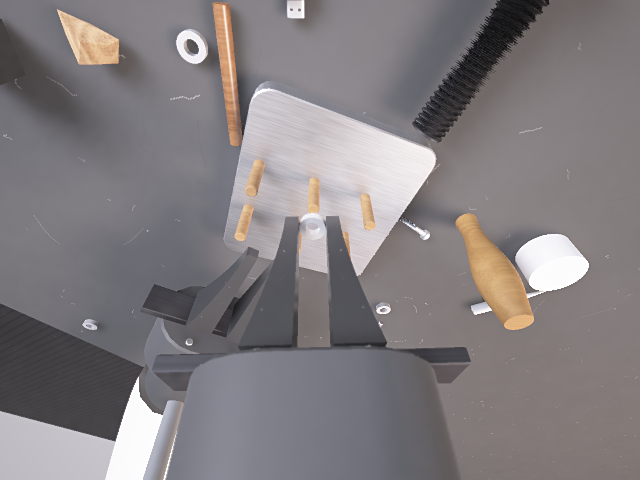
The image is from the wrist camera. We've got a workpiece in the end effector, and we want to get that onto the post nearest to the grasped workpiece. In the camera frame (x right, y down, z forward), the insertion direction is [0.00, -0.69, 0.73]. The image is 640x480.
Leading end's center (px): (312, 224)
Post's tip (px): (313, 210)
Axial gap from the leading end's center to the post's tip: 11 mm
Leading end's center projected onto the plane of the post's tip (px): (313, 211)
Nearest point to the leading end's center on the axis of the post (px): (312, 222)
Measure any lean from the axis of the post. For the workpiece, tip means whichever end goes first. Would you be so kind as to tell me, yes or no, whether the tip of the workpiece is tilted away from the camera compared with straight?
Yes
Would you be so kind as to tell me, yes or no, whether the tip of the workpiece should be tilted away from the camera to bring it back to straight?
No
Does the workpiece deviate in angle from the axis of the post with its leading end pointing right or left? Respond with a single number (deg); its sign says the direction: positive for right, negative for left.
3
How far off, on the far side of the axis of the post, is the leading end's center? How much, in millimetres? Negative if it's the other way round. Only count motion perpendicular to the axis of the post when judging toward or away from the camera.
1
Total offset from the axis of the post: 1 mm
